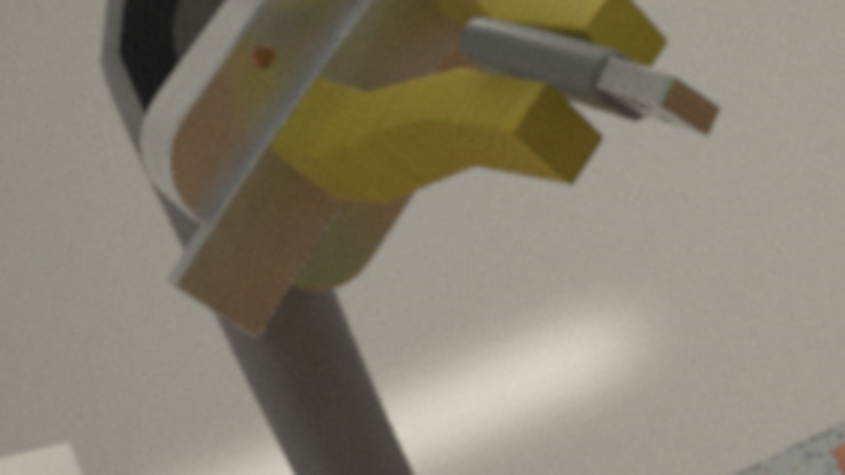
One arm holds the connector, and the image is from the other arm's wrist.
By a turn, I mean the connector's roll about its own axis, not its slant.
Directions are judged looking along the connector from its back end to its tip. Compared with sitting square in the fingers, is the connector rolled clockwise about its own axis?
yes
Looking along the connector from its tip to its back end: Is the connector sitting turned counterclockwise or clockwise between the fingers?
counterclockwise
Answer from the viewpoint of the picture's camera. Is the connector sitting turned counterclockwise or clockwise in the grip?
counterclockwise
